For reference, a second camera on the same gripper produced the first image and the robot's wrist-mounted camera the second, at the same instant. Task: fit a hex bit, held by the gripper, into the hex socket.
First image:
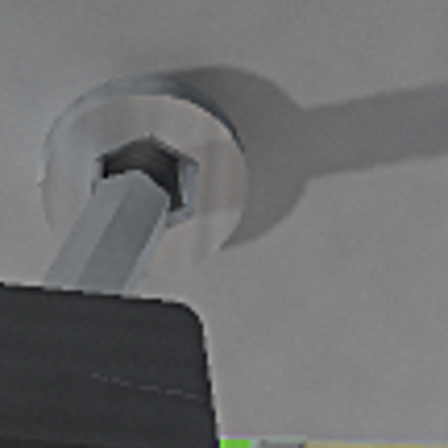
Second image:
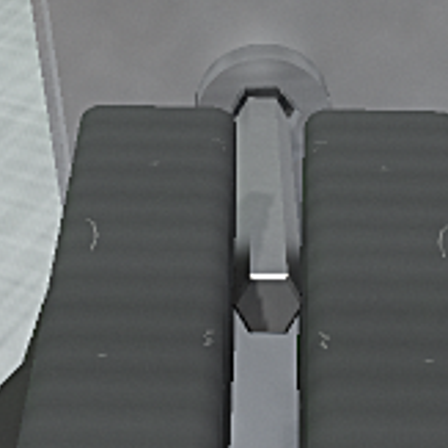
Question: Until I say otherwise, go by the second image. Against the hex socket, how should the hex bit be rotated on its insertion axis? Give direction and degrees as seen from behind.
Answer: Anticlockwise 5°
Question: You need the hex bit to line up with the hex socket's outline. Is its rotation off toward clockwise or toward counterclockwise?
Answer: It's off toward clockwise.
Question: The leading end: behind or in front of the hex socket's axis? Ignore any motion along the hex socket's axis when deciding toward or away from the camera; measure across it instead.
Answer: in front
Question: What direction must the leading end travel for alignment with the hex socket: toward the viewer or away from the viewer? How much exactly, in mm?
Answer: 1 mm away
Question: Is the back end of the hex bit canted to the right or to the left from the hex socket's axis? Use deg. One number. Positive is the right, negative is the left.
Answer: 0
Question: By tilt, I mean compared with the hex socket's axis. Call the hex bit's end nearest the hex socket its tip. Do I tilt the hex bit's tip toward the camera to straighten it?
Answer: Yes.
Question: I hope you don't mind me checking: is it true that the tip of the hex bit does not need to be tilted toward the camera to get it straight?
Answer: No
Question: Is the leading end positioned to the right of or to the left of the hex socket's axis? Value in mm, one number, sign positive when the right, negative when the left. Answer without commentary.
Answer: 0
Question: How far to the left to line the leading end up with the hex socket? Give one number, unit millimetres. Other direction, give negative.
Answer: 0
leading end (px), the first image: (133, 203)
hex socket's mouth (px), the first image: (144, 188)
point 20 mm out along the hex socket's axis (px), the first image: (177, 388)
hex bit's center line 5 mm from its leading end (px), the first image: (110, 246)
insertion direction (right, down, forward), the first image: [-0.01, -0.45, 0.89]
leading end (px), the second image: (261, 119)
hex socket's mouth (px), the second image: (263, 115)
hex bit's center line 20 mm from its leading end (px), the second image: (264, 199)
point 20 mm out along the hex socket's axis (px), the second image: (272, 271)
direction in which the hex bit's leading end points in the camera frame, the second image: [-0.02, -0.22, 0.98]
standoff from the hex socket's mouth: 2 mm
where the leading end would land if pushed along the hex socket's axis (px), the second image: (261, 108)
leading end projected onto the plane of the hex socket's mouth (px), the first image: (131, 190)
